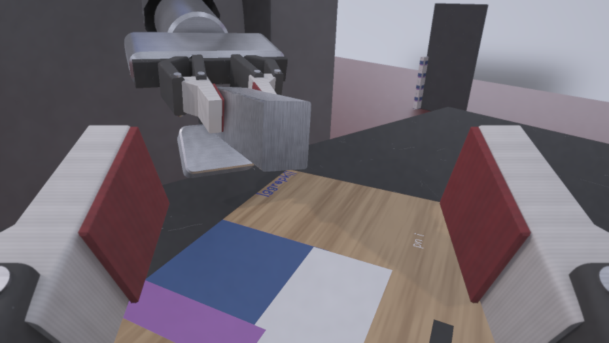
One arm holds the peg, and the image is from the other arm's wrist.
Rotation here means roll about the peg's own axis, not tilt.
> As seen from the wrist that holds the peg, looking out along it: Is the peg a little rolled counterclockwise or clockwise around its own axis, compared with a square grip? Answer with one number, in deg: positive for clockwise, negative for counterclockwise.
-5
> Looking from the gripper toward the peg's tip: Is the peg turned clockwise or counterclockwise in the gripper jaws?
Counterclockwise
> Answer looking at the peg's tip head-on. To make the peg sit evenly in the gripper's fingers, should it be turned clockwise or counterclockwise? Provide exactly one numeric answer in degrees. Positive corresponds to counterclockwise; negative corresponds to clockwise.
5
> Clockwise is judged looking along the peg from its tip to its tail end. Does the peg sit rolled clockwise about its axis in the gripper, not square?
Yes
